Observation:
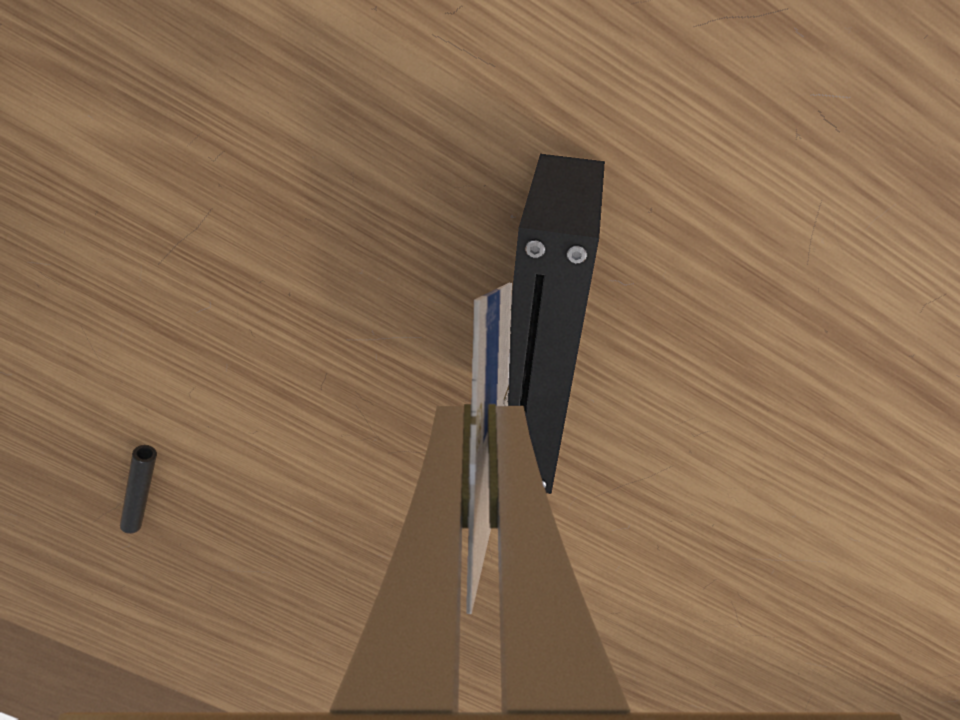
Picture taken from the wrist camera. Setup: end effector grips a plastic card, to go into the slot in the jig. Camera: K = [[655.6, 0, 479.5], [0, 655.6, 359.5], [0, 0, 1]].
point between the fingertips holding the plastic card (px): (480, 419)
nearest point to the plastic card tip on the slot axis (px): (522, 390)
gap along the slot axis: 21 mm
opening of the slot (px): (530, 349)
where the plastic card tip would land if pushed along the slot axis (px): (516, 334)

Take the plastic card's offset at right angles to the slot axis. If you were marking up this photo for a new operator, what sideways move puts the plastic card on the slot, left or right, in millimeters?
Right, 5 mm
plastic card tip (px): (507, 374)

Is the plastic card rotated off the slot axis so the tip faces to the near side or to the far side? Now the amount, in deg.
far side, 29 deg

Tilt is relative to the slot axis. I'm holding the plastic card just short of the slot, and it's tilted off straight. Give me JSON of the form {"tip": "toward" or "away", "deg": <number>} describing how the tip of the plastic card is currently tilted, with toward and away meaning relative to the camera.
{"tip": "away", "deg": 29}

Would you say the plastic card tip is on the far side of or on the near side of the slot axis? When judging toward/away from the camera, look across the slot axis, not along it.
near side

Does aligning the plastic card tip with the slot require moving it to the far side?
yes

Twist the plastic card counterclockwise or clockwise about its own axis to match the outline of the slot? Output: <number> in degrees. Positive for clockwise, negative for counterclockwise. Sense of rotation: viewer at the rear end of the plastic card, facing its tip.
+6

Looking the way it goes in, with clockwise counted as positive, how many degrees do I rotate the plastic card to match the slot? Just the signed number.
+6
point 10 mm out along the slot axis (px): (526, 368)
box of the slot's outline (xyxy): [518, 274, 544, 413]
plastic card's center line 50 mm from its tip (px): (492, 413)
